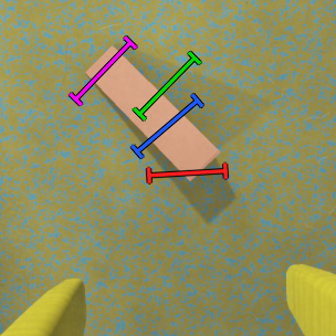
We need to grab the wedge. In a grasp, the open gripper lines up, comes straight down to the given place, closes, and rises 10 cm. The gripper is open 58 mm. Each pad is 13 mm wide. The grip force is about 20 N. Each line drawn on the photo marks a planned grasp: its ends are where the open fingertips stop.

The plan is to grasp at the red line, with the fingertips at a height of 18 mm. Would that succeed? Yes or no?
No
